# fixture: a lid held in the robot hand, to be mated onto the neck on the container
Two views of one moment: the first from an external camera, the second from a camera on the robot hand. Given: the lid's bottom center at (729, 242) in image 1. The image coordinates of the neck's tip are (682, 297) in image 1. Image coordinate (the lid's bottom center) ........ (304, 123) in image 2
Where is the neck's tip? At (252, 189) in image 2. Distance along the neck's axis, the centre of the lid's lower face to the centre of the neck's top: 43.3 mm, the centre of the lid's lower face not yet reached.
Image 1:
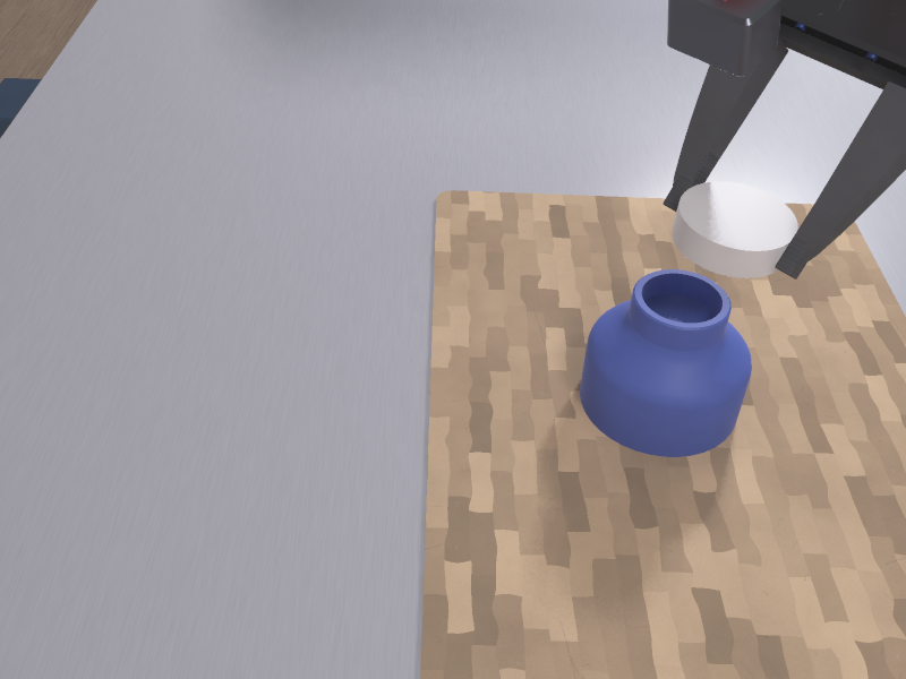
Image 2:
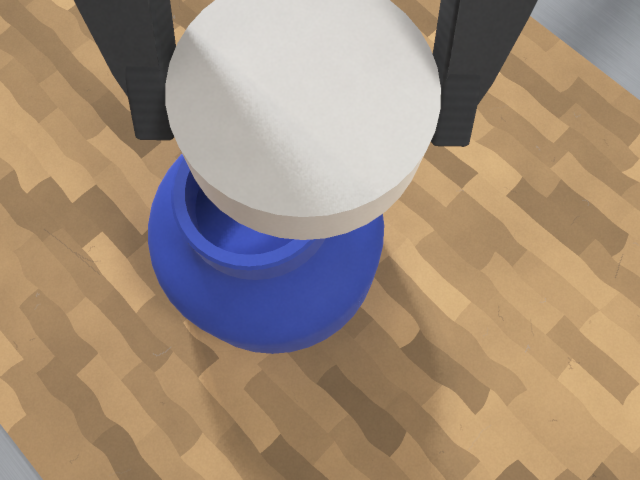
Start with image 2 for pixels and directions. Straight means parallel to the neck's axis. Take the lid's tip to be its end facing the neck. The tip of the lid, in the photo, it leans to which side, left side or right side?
left
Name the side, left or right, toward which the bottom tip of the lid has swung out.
left
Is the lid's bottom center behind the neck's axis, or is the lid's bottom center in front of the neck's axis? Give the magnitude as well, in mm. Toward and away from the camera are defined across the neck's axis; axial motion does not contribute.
in front, 5.7 mm
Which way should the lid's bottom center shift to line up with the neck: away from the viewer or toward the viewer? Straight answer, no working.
away
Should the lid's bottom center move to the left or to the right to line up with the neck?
left
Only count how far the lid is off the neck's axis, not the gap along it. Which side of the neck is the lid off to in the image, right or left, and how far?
Right, 16.6 mm
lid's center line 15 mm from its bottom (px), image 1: (738, 215)
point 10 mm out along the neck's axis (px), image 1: (685, 281)
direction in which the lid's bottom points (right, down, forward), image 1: [-0.08, 0.74, 0.67]
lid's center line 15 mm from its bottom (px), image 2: (304, 87)
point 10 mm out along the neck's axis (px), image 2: (247, 176)
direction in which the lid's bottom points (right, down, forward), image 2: [-0.03, 0.28, 0.96]
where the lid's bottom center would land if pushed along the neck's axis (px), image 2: (311, 193)
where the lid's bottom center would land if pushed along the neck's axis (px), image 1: (710, 315)
